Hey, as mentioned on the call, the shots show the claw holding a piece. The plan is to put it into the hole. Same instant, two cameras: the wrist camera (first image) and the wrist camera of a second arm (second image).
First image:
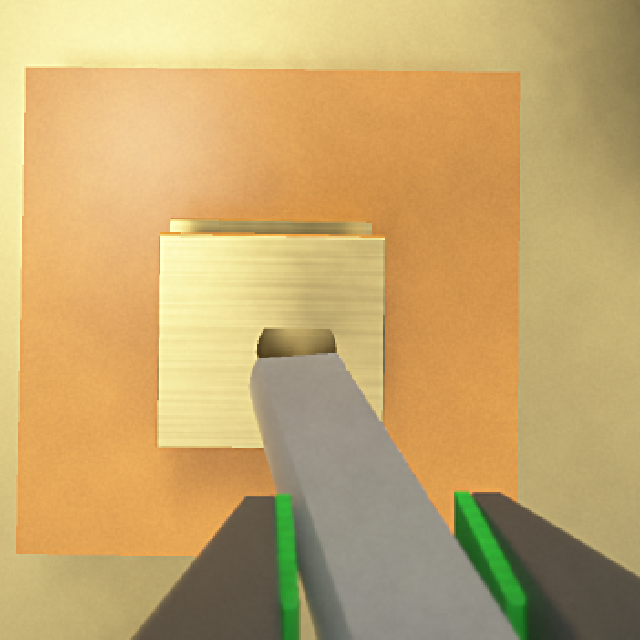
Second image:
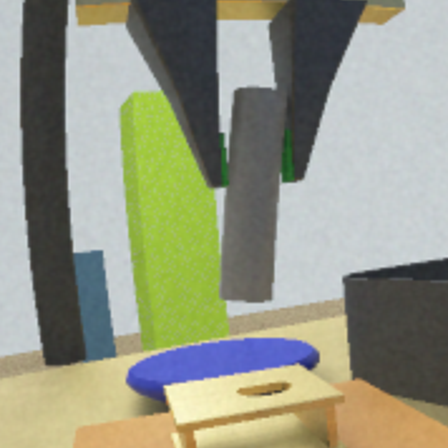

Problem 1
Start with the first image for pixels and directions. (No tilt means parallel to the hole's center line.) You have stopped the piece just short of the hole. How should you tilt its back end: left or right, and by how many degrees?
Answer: Left, 8°

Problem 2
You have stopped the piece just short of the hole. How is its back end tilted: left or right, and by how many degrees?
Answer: Right, 8°

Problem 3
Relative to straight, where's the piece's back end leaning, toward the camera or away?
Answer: It's leaning away from the camera.

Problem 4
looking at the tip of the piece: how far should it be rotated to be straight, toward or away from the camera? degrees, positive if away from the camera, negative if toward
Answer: +3°

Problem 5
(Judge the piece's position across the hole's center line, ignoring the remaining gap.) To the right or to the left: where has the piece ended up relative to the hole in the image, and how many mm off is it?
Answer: To the left, 1 mm

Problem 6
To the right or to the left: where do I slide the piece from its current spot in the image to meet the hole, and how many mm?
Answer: To the right, 1 mm

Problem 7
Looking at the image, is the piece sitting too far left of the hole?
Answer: Yes

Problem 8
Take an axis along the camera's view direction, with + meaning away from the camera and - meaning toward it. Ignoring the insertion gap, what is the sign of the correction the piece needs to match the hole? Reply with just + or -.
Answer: +

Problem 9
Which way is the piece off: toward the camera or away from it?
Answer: Toward the camera, 6 mm.
